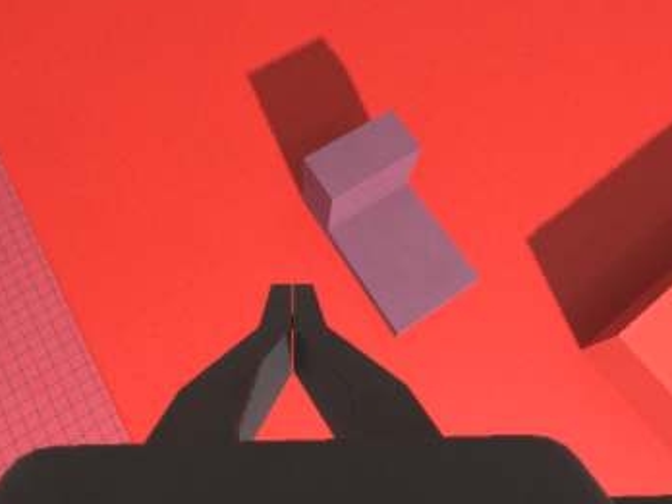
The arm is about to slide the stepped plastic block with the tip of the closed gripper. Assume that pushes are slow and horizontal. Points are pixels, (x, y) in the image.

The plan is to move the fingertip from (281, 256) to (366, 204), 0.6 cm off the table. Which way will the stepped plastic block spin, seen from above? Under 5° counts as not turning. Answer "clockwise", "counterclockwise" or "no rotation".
clockwise
